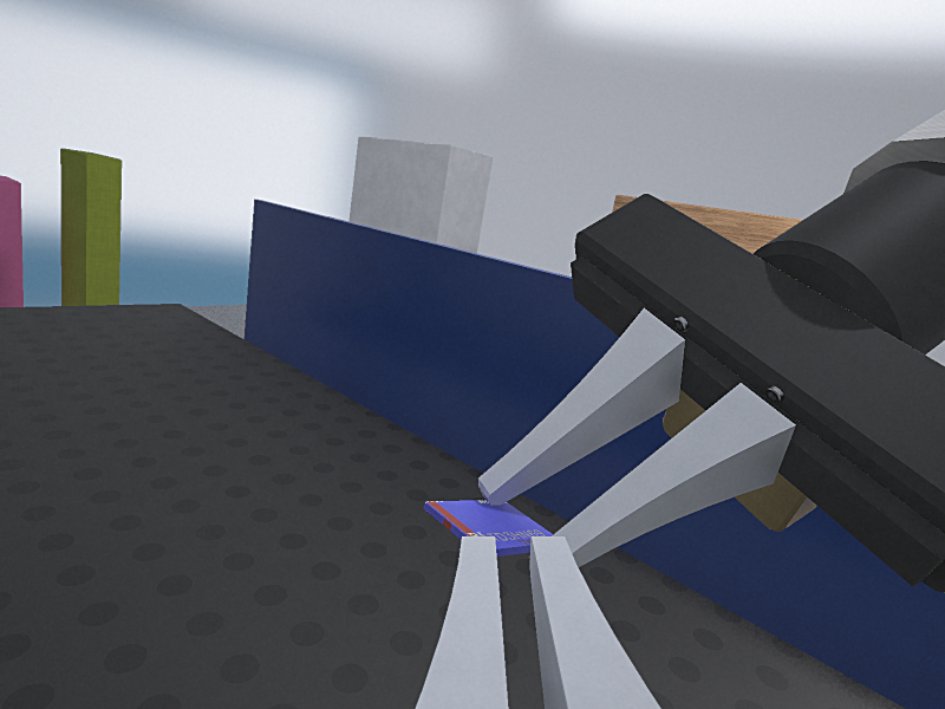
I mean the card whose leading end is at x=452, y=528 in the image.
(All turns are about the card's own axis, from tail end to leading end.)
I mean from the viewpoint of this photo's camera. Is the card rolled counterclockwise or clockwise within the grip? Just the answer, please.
counterclockwise
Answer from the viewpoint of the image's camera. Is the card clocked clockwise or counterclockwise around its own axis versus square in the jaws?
counterclockwise
